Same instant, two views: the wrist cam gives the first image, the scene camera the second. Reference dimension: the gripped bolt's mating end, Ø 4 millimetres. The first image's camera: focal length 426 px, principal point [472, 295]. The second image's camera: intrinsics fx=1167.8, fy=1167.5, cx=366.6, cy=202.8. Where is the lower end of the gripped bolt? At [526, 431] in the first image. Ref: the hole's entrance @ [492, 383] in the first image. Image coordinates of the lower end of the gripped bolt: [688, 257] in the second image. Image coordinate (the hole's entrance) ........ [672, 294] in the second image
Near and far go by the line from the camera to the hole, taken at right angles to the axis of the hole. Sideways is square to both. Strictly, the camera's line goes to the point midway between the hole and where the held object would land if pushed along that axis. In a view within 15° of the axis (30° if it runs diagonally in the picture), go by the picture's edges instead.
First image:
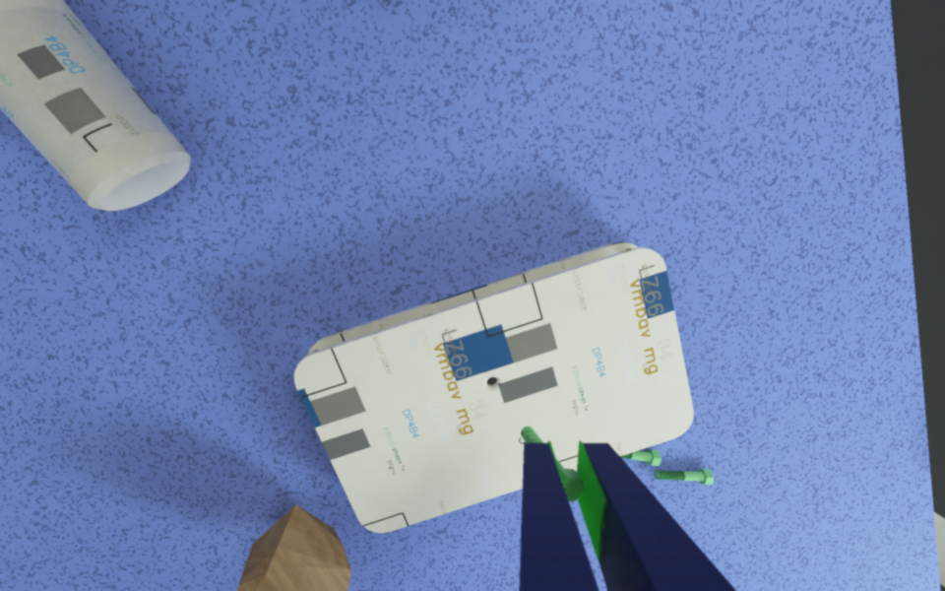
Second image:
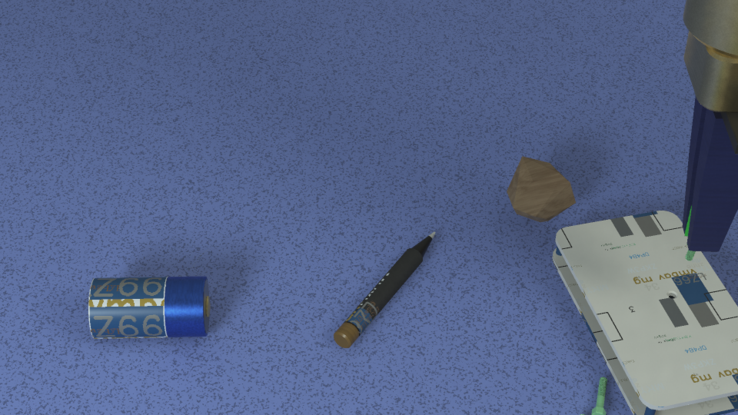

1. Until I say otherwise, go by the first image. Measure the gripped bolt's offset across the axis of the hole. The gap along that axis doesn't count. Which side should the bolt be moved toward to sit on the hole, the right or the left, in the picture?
left

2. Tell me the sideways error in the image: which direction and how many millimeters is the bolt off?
Right, 5 mm
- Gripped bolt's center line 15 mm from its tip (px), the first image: [551, 463]
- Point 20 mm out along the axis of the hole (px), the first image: [501, 411]
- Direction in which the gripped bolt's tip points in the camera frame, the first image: [-0.29, -0.23, 0.93]
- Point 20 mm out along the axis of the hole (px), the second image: [679, 269]
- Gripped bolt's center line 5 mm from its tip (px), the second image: [691, 252]
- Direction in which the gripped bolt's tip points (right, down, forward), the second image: [-0.01, 0.58, 0.81]
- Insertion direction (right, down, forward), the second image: [-0.01, 0.74, 0.68]
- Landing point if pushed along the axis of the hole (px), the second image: [676, 301]
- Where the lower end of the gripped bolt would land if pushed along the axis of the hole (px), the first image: [506, 379]
